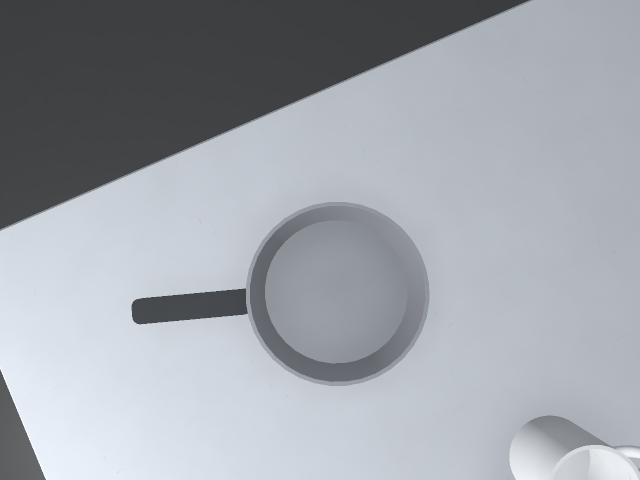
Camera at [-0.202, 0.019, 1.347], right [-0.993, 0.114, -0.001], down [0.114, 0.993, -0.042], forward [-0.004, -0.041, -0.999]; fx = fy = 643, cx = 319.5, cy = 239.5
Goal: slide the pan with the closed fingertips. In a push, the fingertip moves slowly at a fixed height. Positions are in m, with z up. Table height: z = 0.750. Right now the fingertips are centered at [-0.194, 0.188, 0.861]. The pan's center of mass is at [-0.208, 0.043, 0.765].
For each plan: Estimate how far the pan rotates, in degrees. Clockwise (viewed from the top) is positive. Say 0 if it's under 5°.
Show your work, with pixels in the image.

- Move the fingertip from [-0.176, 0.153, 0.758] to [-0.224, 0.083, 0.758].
Center of mass: [329, 292]
Path: [309, 417] to [352, 333]
Looking along the push, its line passes 0.036 m right of the center of mass.
Pushing on the right turns it counterclockwise.
Answer: -16
